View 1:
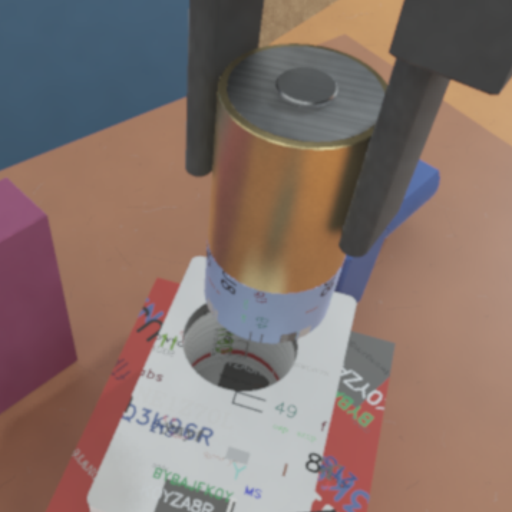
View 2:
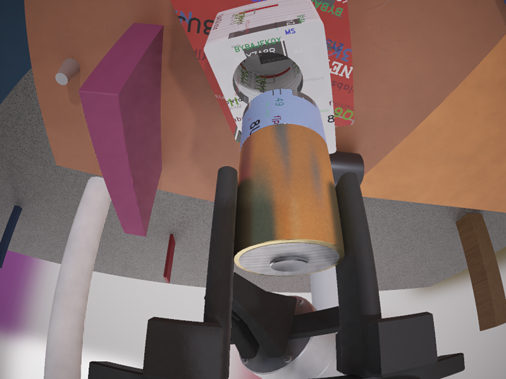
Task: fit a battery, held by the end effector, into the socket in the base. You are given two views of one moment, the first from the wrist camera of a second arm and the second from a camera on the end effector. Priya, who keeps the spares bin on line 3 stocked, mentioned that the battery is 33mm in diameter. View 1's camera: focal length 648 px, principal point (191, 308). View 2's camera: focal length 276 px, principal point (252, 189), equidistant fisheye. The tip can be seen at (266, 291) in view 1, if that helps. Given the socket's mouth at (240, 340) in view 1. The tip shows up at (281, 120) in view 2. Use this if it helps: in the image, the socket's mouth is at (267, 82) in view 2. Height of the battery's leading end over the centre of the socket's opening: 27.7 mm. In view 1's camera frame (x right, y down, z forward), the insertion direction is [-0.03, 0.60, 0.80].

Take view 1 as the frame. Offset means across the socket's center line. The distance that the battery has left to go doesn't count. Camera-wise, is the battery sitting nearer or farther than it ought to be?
nearer

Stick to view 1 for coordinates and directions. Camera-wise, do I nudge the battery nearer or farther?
farther
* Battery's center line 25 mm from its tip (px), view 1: (279, 225)
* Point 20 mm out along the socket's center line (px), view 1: (246, 300)
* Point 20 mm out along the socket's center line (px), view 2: (268, 107)
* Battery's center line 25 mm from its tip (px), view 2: (284, 166)
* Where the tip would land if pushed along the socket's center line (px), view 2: (278, 83)
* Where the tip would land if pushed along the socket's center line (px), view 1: (255, 349)
